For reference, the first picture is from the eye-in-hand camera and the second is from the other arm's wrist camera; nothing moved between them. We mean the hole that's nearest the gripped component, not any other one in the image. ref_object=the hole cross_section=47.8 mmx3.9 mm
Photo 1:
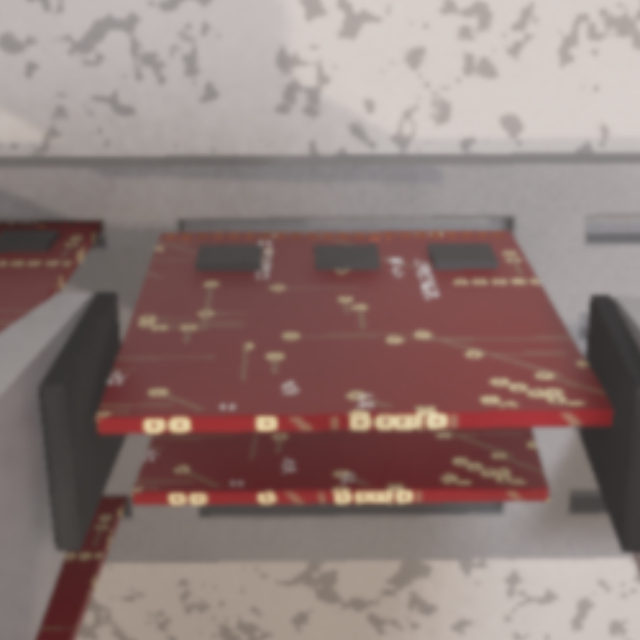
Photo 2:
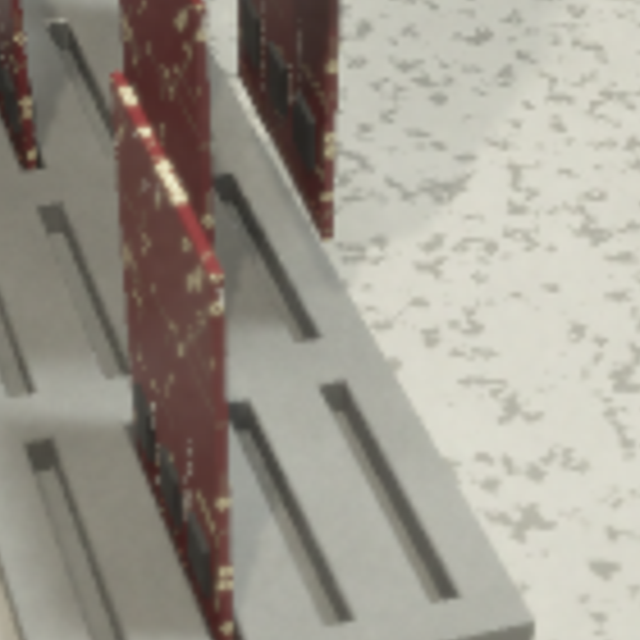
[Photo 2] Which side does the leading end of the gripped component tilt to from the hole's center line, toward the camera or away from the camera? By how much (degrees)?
away, 3°

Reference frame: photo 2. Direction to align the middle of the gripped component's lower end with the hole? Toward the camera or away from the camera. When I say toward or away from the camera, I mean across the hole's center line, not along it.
toward

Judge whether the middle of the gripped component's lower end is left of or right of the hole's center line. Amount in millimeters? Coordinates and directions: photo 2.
right, 3.4 mm

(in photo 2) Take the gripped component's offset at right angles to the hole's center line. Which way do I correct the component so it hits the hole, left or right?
left

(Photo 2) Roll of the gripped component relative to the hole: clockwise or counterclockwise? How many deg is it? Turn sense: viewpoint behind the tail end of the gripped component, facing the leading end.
clockwise, 1°

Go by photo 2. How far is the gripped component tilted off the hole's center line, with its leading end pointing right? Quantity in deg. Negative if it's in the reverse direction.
-1

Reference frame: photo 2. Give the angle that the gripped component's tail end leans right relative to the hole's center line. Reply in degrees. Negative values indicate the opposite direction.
1
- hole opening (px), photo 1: [345, 232]
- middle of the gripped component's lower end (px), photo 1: [337, 236]
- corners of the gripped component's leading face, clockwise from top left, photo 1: [163, 232], [507, 229], [506, 241], [164, 244]
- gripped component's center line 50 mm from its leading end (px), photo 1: [352, 374]
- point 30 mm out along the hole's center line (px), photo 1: [342, 296]
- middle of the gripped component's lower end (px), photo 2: [282, 154]
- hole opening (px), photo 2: [261, 252]
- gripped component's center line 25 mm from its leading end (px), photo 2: [285, 7]
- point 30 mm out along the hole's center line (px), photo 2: [259, 81]
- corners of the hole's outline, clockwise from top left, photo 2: [208, 175], [231, 171], [320, 337], [295, 341]
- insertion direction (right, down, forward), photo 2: [0.01, 0.71, 0.70]
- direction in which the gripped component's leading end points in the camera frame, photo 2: [-0.01, 0.68, 0.73]
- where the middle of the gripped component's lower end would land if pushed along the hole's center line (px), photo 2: [283, 245]
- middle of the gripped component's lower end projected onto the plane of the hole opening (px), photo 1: [339, 206]
